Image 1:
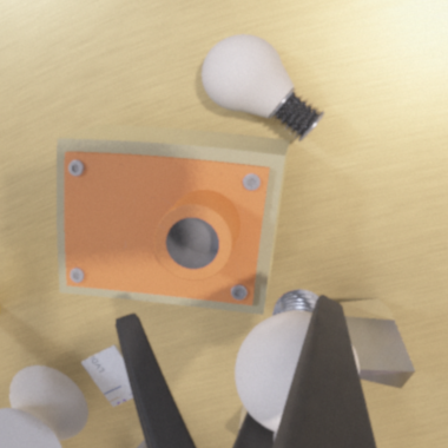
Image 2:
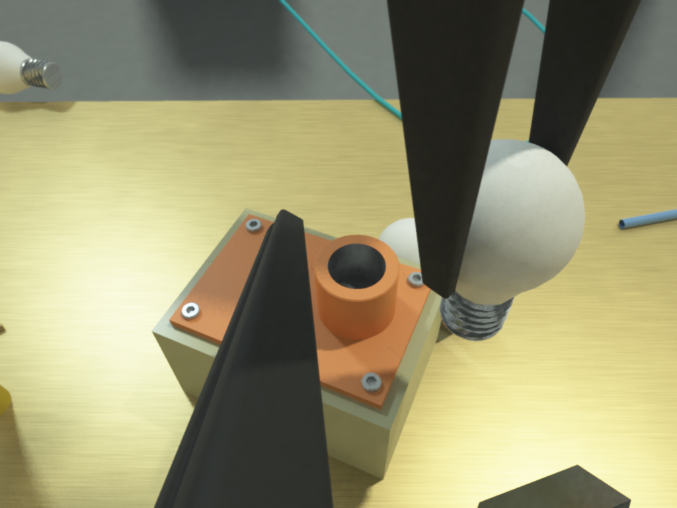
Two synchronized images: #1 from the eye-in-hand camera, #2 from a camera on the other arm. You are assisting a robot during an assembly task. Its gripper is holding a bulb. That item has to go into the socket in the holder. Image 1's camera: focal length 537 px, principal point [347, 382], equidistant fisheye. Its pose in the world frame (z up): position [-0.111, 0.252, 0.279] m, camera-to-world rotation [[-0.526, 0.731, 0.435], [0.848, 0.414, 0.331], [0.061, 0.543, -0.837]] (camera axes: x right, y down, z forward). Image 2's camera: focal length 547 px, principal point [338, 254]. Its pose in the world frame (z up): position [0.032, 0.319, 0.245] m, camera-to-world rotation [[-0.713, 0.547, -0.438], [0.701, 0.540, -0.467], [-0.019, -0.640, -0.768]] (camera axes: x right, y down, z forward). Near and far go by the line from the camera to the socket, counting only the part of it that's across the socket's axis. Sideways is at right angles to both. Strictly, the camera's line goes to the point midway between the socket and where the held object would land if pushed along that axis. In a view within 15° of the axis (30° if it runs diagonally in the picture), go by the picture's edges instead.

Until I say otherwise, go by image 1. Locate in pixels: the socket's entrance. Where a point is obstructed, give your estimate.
[192, 243]

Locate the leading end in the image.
[299, 312]

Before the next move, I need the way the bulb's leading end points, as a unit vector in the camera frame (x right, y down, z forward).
[-0.06, -0.54, 0.84]

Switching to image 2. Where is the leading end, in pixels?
[471, 314]

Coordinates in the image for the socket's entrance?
[356, 265]

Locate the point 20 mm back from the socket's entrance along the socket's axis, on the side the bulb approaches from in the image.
[357, 221]

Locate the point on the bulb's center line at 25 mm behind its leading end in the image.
[490, 253]

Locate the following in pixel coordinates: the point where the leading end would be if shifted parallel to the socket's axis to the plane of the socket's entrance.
[463, 342]

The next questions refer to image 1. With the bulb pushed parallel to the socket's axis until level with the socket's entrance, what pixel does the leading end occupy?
[300, 294]

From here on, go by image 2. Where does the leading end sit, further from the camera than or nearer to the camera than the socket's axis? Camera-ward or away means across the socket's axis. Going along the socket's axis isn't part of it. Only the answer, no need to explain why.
nearer

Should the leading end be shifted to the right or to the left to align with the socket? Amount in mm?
33.9 mm left
